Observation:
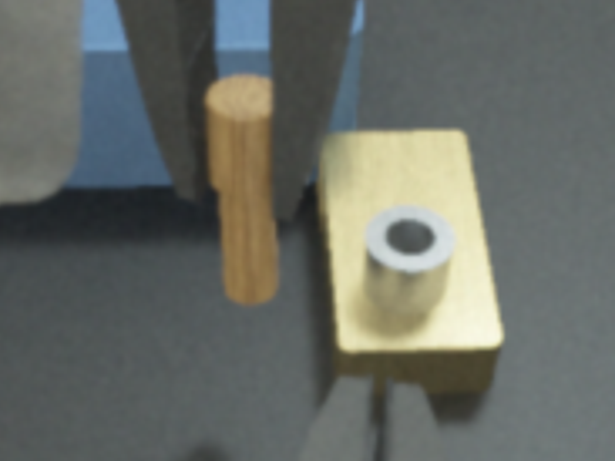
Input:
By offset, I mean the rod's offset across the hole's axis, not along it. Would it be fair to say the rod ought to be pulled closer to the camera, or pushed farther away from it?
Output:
pushed
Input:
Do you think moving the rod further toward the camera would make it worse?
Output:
Yes
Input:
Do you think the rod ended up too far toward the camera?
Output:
Yes
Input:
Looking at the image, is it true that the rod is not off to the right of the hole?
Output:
Yes
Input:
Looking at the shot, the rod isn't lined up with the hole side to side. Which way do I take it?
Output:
Right
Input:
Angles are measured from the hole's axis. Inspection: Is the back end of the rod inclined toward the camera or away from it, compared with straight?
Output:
The back end is inclined 6.8° away from the camera.
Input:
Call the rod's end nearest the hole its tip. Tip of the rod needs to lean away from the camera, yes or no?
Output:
Yes
